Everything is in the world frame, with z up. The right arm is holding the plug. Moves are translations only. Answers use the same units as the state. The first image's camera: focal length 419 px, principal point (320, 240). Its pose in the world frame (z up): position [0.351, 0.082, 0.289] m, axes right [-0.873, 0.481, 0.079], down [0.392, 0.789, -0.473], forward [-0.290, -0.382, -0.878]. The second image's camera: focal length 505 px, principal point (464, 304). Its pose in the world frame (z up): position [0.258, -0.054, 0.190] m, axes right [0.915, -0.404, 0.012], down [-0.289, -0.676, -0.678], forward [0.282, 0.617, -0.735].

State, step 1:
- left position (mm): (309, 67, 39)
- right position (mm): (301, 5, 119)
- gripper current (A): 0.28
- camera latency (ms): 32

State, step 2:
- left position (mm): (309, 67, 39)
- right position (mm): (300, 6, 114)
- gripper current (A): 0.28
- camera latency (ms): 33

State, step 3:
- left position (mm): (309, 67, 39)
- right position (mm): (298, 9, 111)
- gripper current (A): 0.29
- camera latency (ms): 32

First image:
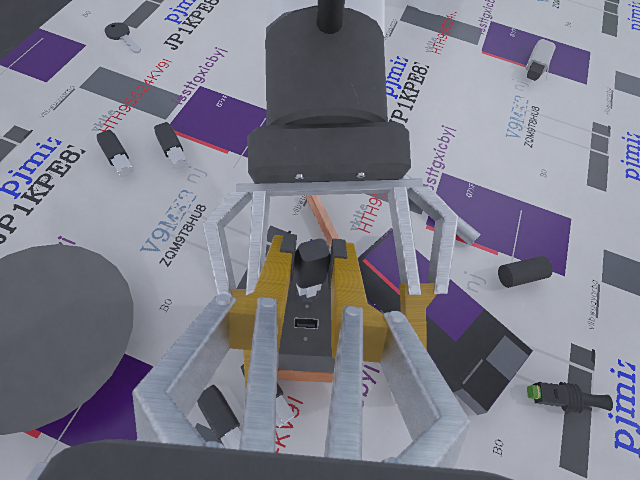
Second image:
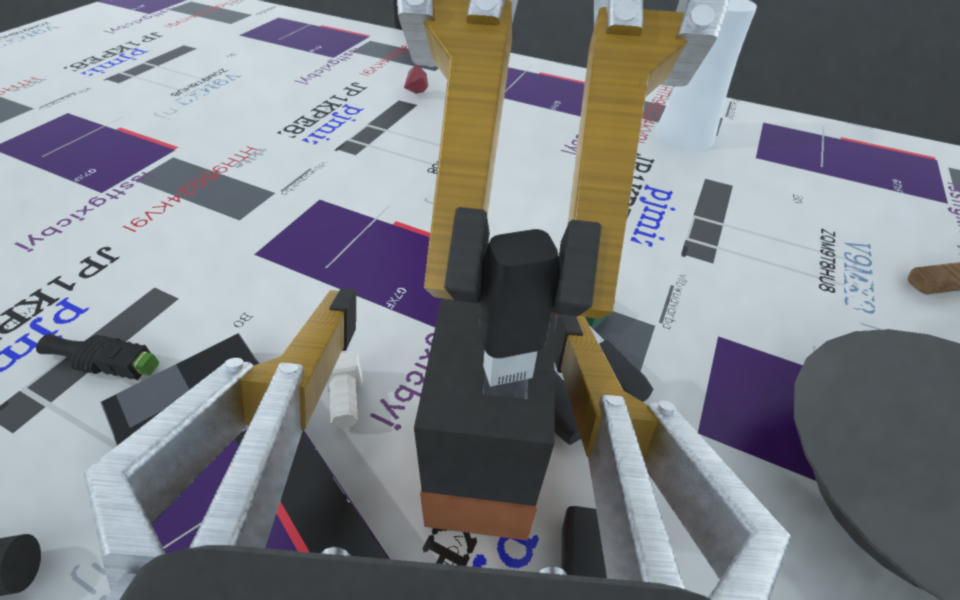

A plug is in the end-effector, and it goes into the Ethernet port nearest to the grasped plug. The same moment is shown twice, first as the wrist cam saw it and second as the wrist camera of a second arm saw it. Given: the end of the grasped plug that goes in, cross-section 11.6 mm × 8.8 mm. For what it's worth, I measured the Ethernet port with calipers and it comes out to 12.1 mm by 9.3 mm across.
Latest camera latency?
32 ms

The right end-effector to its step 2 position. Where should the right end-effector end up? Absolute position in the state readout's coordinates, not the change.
(300, 6, 114)

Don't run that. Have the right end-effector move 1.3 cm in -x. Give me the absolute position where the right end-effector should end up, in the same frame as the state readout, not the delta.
(285, 9, 111)
